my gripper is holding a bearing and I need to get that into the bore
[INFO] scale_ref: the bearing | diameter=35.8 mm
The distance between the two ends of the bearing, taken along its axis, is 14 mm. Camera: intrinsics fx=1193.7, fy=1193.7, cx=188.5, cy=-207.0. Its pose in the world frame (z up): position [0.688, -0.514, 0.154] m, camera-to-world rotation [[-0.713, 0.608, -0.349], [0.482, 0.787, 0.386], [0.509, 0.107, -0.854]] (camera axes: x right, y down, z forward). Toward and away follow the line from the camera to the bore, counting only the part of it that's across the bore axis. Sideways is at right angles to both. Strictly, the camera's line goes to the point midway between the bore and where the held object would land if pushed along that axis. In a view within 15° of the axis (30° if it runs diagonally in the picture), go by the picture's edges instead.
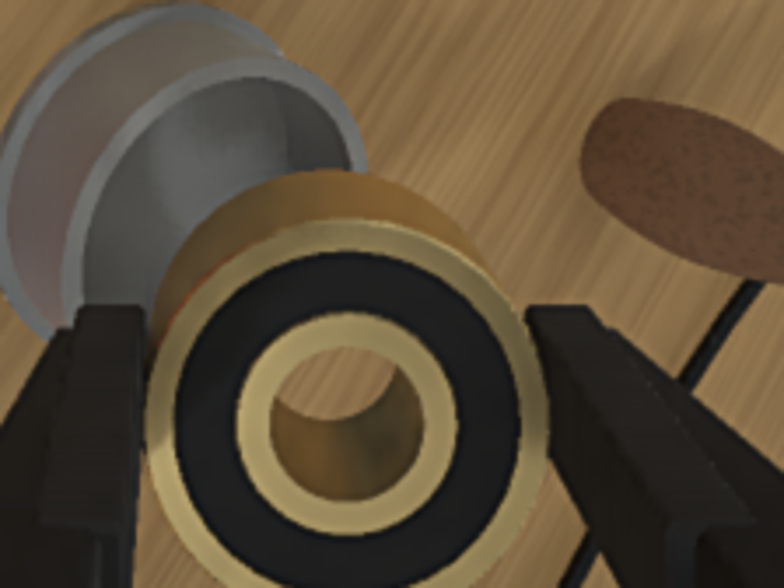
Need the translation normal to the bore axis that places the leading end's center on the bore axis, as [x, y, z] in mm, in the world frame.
[-2.2, -2.8, 0.0]

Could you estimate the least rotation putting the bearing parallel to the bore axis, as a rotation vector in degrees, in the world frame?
[-23, -21, 0]

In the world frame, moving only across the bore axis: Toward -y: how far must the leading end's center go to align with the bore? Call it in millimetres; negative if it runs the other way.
2.8

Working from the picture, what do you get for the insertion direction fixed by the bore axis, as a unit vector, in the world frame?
[0.00, 0.00, -1.00]

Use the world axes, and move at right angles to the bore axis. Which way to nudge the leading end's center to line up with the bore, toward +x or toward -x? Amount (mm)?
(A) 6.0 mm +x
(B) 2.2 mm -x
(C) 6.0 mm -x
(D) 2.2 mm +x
B

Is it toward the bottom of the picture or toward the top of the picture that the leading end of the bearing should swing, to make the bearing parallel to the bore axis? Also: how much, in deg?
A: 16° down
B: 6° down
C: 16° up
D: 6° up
A

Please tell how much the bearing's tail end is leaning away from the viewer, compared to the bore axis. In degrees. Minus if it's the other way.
-28

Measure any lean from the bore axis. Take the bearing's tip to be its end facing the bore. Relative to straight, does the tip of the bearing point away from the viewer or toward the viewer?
away
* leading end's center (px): (328, 350)
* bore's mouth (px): (227, 234)
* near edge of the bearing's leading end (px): (204, 218)
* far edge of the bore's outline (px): (317, 308)
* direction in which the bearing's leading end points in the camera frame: [0.00, 0.00, 1.00]
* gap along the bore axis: 19.0 mm
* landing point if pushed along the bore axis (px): (225, 265)
